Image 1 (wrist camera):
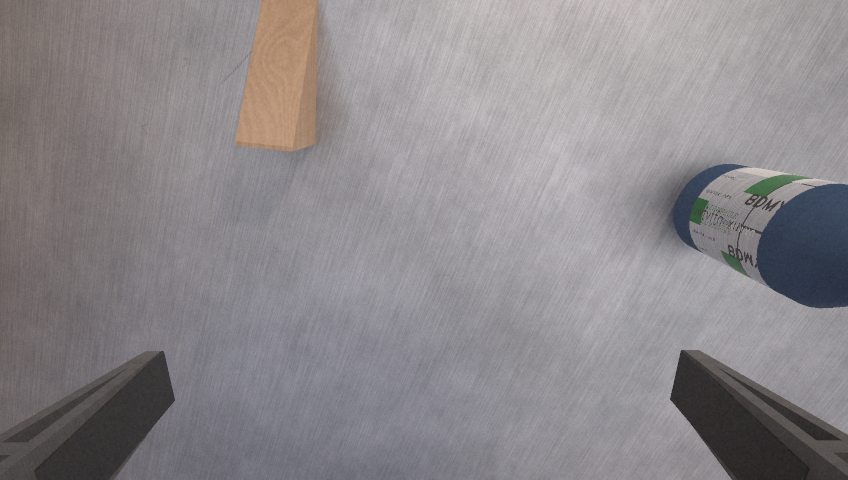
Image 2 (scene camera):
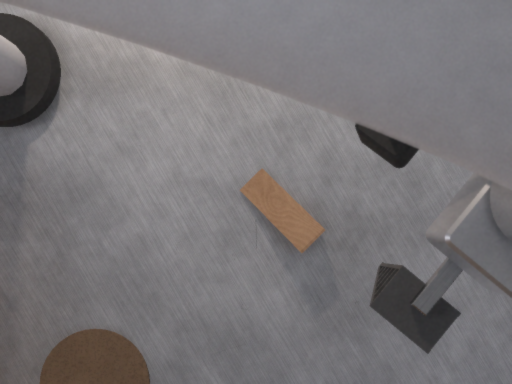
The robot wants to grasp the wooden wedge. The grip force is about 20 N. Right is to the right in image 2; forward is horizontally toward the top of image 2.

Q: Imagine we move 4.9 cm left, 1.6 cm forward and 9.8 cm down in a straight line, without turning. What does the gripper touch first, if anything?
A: Nothing
